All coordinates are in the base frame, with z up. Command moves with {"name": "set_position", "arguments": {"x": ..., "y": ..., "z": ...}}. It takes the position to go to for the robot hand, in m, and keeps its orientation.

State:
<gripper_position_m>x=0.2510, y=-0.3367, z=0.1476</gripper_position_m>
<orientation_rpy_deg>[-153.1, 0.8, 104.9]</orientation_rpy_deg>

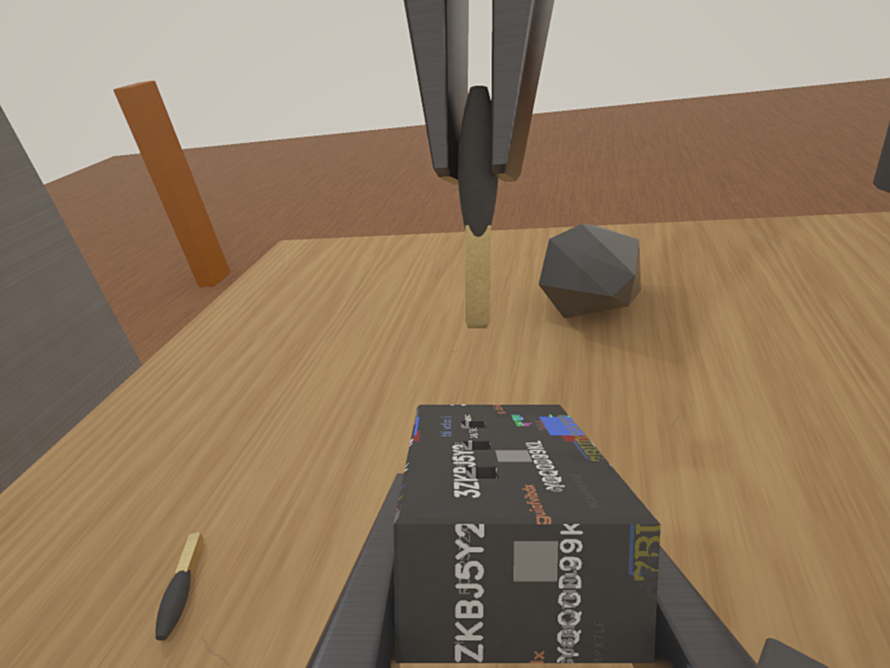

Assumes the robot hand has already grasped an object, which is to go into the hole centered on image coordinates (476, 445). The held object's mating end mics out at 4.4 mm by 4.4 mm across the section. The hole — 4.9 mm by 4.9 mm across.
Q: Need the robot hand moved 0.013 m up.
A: {"name": "set_position", "arguments": {"x": 0.2510, "y": -0.3367, "z": 0.1606}}
